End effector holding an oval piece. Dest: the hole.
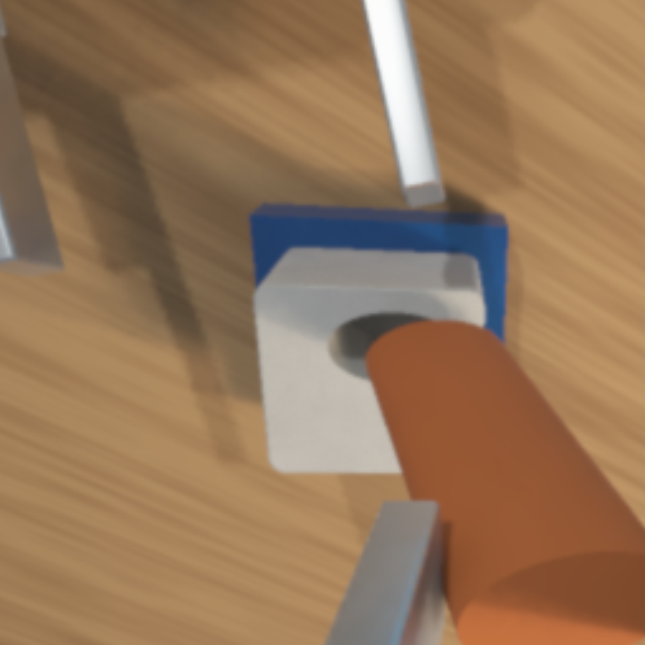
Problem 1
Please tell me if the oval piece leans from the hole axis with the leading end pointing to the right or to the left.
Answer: Left

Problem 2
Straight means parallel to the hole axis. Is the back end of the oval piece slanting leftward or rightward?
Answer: It slants rightward.

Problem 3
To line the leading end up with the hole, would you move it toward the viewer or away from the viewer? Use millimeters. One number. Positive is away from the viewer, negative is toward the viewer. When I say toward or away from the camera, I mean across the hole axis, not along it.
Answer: +4

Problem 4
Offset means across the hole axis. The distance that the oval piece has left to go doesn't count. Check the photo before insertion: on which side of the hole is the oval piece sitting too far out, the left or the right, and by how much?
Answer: The right, 10 mm

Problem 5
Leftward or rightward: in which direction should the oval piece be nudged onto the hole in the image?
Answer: Leftward

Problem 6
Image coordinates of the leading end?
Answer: (436, 358)

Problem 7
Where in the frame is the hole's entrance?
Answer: (396, 349)

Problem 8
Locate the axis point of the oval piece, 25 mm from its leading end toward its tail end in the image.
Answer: (456, 395)

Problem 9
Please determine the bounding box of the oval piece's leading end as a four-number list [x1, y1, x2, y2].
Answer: [365, 319, 503, 394]

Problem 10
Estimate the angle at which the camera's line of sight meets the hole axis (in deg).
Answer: 18

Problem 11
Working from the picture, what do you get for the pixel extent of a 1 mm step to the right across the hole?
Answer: 3.9

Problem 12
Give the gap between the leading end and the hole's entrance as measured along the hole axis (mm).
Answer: 14

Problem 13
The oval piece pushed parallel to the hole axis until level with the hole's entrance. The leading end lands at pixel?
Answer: (436, 341)

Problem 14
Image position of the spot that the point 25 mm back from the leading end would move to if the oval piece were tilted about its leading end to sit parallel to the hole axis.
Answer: (435, 393)

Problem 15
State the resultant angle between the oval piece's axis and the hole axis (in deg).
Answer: 11
